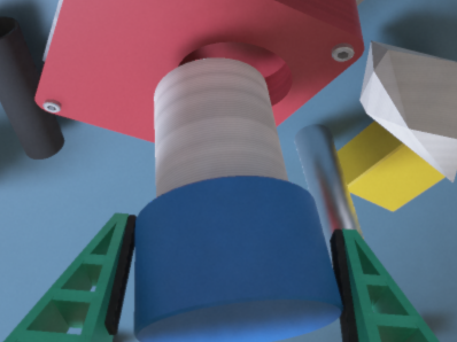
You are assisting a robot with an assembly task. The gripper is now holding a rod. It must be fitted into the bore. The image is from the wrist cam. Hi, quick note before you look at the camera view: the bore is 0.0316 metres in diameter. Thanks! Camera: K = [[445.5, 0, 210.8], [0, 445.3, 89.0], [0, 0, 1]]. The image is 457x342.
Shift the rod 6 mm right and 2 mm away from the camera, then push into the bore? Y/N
No. Swing the rod's back end 9° left and 3° away from the camera, pivoting on its leading end. Then make that move, and slide it straight in.
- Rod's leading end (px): (210, 92)
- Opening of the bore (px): (233, 81)
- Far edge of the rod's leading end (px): (209, 122)
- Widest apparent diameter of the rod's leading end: 102 px
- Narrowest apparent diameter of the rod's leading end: 63 px
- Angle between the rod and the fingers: 12°
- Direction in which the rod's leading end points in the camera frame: [-0.10, -0.77, 0.63]
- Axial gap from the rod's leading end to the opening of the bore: 6 mm
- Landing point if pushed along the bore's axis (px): (212, 74)
